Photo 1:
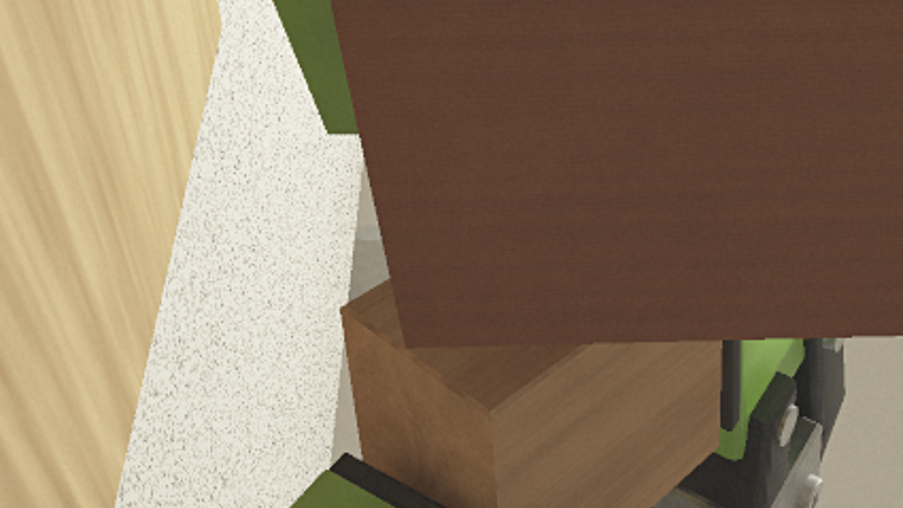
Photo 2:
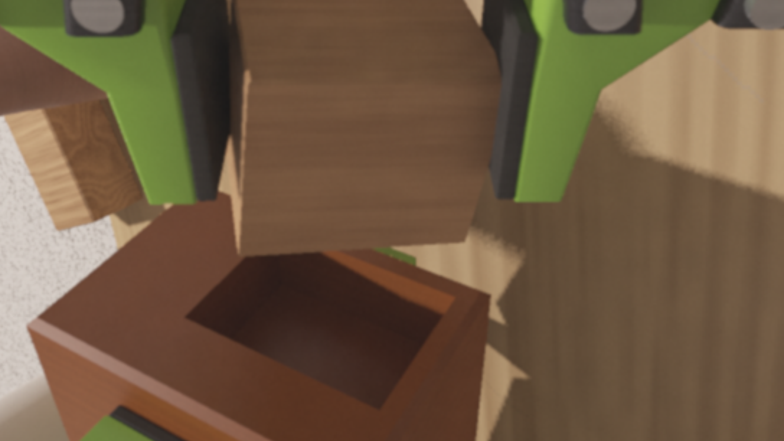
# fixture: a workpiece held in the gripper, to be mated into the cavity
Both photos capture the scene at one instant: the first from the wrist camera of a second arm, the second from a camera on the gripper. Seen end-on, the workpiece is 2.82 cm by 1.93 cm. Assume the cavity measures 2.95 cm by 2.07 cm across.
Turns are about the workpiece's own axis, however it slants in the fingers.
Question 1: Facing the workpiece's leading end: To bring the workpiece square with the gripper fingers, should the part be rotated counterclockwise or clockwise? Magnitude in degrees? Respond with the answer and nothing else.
Counterclockwise, 11 deg
